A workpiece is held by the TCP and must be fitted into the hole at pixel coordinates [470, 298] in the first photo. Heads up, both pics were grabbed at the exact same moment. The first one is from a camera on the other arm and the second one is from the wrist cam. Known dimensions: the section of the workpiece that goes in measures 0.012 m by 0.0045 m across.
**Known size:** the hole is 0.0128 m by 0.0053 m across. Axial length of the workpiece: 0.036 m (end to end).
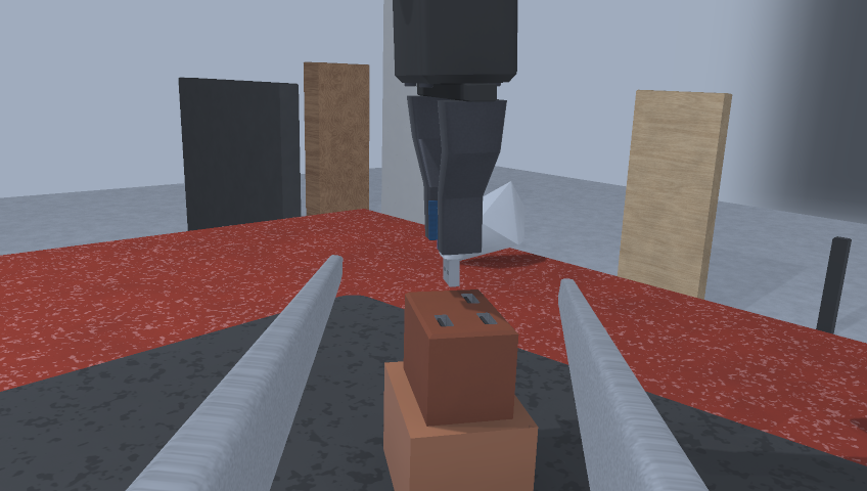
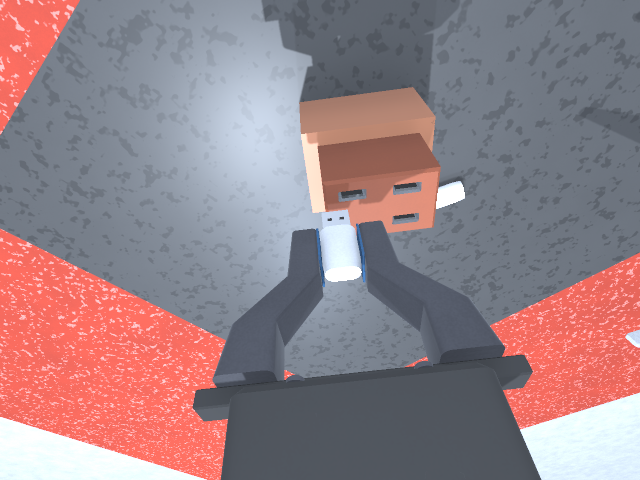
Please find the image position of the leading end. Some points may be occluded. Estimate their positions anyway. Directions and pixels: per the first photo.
(451, 282)

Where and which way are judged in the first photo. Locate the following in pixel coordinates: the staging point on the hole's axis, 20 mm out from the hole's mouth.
(472, 252)

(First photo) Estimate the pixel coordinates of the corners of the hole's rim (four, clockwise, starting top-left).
(460, 293), (472, 293), (480, 302), (468, 303)

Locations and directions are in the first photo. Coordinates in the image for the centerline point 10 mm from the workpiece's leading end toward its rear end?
(451, 260)

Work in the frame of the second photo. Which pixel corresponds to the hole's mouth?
(352, 195)

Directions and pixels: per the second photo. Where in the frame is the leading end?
(334, 214)

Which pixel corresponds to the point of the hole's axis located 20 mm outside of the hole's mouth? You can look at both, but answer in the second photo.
(358, 222)

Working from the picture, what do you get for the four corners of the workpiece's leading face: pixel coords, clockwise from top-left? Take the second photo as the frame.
(321, 212), (347, 209), (348, 216), (322, 220)

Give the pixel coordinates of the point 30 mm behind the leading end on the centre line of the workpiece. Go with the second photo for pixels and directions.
(341, 262)

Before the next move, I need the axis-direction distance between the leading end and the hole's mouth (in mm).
4 mm

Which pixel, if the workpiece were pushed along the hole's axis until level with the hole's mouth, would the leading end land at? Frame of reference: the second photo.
(334, 209)

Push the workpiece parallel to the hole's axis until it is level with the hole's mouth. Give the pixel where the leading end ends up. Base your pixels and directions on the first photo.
(451, 292)

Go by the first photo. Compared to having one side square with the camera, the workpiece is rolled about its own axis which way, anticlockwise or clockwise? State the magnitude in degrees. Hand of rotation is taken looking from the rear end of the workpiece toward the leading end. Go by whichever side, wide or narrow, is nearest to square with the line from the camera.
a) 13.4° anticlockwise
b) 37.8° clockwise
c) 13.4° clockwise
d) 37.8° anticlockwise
a

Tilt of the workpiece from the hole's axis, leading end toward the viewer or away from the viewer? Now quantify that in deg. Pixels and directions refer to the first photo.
Away, 0.3°

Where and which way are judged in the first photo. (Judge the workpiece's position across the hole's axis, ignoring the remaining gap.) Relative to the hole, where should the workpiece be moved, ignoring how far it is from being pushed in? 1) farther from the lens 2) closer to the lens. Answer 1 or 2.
2

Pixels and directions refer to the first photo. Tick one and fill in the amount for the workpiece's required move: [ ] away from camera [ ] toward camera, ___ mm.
Toward camera, 7 mm

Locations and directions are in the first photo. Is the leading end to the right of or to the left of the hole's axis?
Left

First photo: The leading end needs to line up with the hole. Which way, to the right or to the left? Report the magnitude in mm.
Right, 8 mm
